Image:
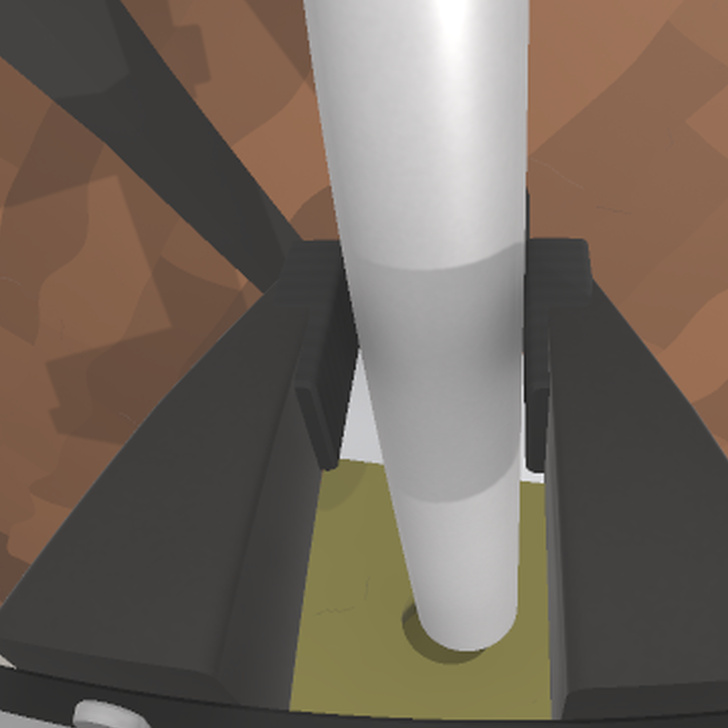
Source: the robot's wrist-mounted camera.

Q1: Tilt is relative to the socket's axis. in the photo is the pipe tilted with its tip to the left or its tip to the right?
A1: right
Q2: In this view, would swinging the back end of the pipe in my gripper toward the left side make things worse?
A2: Yes
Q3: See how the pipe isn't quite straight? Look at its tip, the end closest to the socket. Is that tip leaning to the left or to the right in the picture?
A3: Right
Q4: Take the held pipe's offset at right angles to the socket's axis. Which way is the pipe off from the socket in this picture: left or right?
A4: right
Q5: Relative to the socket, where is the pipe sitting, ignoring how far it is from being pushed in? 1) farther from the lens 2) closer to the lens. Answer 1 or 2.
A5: 2
